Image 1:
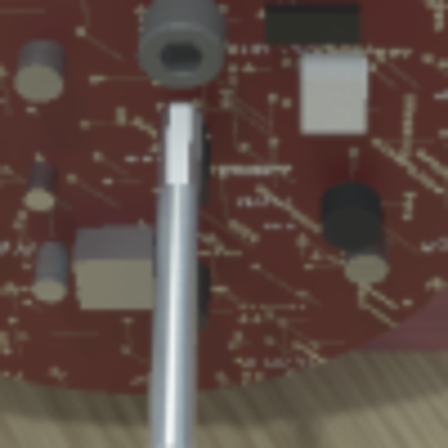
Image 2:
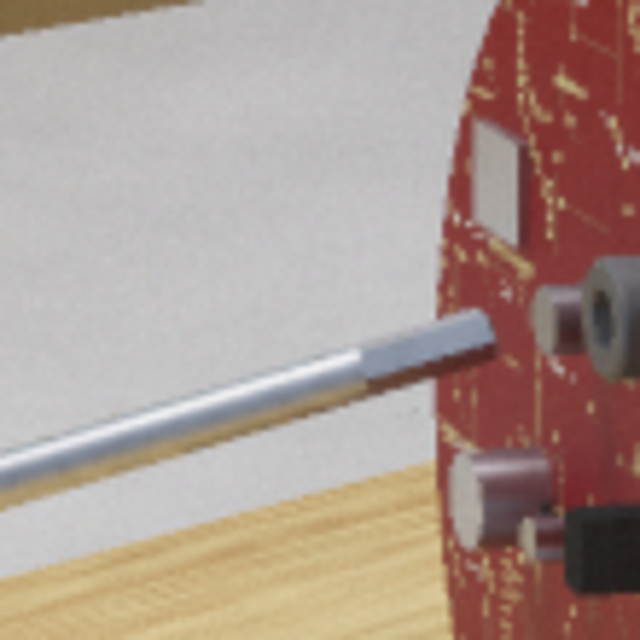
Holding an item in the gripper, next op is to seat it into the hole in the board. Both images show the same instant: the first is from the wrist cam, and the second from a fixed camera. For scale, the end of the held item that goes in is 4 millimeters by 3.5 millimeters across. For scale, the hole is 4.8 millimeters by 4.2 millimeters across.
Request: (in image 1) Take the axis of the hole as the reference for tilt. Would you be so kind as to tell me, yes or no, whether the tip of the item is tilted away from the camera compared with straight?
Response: No
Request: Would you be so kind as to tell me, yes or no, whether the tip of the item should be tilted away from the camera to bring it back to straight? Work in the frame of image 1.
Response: Yes
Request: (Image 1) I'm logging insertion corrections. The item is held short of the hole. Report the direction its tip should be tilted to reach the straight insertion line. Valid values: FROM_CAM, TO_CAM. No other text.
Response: FROM_CAM
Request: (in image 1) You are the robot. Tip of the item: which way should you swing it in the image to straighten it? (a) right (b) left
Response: a
